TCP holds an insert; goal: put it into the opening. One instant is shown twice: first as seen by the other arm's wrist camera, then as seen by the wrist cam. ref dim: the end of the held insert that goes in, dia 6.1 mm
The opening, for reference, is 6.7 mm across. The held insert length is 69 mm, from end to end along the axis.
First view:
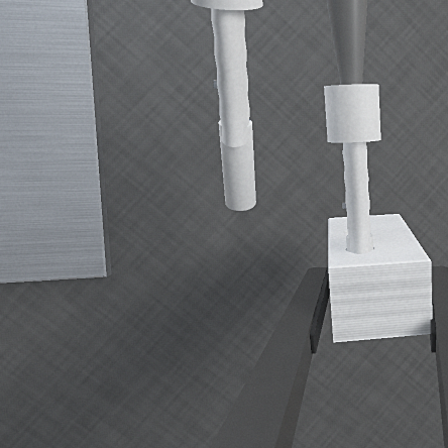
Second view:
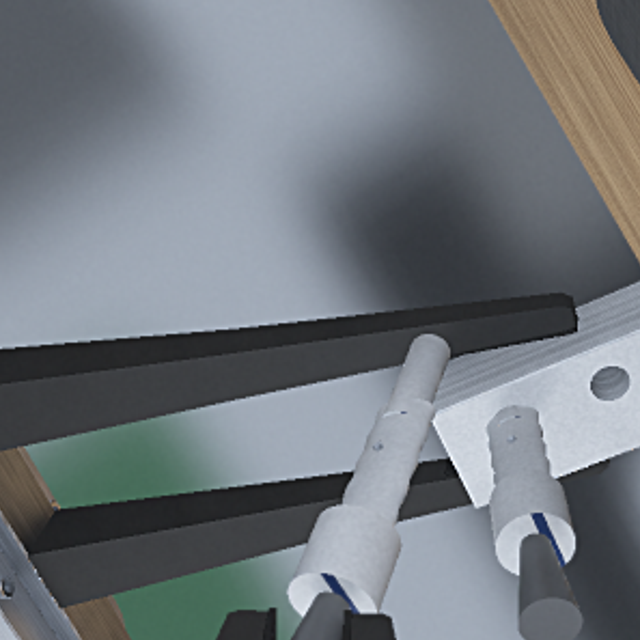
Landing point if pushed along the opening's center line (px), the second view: (428, 314)
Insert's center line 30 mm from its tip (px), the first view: (231, 58)
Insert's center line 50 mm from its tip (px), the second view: (334, 597)
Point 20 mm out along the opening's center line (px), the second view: (631, 444)
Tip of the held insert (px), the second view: (431, 349)
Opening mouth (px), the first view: (356, 231)
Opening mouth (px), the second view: (610, 383)

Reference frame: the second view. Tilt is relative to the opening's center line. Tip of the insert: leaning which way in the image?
Right

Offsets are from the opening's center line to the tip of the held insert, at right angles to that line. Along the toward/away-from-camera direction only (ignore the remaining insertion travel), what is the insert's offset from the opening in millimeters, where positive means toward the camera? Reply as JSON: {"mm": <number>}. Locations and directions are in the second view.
{"mm": 20}

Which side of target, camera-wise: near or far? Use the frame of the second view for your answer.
Near.

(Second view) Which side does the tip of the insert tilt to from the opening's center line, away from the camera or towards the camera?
Towards

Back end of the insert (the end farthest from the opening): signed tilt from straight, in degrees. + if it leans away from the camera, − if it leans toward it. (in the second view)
9°
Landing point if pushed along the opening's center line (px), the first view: (246, 262)
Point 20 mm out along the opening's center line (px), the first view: (352, 154)
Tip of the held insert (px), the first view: (240, 203)
